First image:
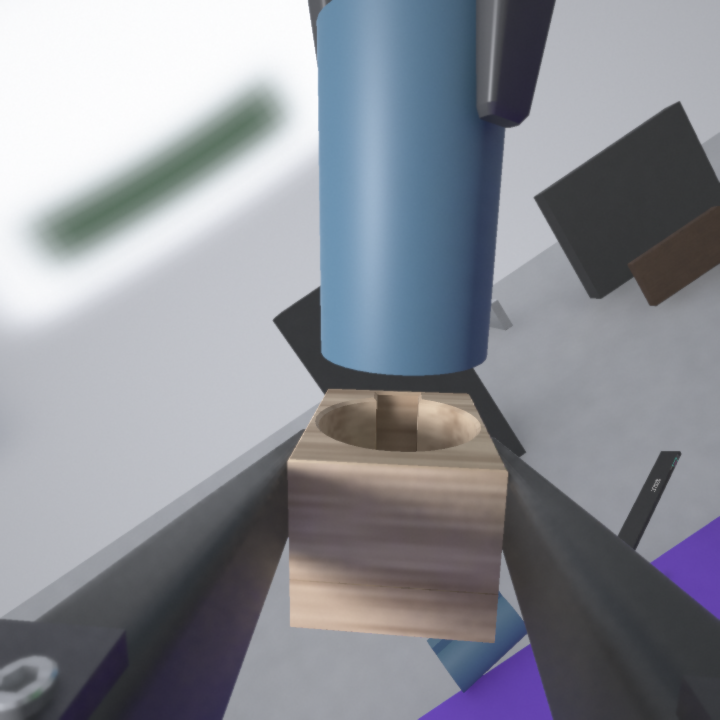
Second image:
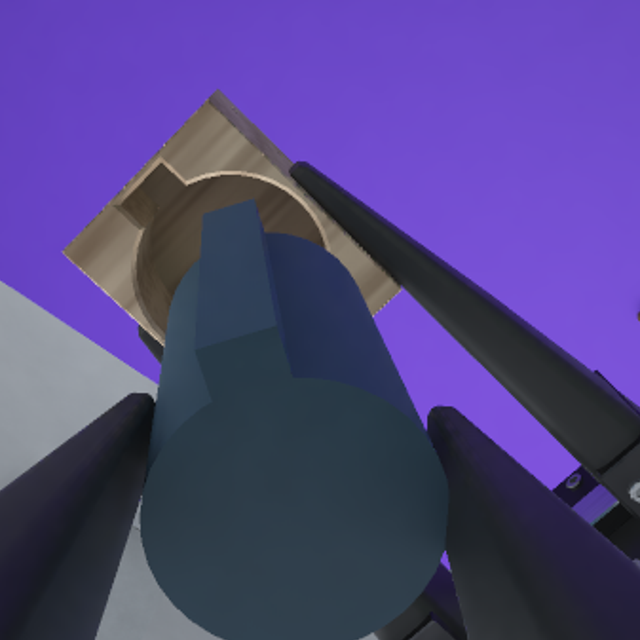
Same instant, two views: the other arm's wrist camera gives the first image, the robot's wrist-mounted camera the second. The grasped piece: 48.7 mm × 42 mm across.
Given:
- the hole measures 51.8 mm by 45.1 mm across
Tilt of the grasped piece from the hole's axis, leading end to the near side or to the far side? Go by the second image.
near side
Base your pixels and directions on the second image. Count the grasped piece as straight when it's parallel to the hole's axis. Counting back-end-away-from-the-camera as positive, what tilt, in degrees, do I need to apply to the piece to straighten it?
-3 degrees
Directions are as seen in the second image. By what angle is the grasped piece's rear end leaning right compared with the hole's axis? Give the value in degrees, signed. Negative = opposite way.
3
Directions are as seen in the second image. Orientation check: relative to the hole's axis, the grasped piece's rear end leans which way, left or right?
right
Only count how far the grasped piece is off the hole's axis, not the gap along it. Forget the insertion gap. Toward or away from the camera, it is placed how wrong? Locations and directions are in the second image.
Too far away from the camera
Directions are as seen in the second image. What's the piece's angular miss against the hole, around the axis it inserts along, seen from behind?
29 degrees clockwise
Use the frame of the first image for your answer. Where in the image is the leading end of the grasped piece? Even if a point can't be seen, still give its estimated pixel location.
(403, 350)
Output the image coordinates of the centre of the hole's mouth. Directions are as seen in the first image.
(396, 420)
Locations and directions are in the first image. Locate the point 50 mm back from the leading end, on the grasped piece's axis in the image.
(409, 140)
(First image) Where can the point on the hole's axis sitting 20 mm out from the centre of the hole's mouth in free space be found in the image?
(399, 351)
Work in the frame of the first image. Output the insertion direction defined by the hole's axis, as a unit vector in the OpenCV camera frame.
[-0.01, 0.98, 0.20]
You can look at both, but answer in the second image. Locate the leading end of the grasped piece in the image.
(267, 328)
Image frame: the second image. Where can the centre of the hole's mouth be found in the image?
(231, 271)
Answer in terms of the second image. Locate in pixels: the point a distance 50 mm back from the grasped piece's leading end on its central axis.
(283, 440)
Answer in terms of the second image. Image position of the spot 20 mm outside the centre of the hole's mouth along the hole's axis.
(228, 294)
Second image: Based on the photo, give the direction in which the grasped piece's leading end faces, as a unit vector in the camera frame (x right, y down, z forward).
[-0.03, -0.27, 0.96]
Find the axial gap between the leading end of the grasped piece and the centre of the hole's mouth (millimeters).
22.4 mm
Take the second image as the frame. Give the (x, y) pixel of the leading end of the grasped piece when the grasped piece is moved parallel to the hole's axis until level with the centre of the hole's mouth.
(267, 298)
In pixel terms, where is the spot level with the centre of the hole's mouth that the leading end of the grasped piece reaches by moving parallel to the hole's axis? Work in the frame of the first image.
(400, 433)
